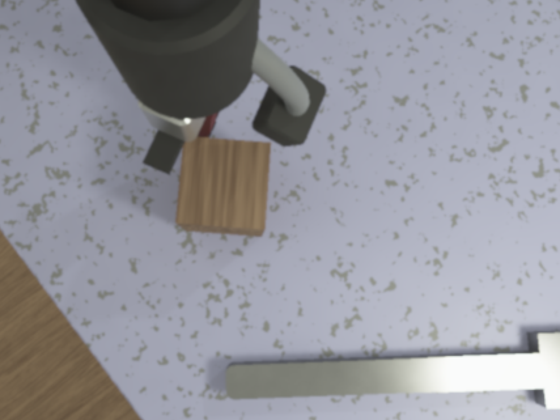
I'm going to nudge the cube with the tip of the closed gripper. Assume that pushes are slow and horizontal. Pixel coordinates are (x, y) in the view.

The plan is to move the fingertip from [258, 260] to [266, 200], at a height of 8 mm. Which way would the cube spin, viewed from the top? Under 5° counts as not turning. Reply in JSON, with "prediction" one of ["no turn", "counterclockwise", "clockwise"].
{"prediction": "counterclockwise"}
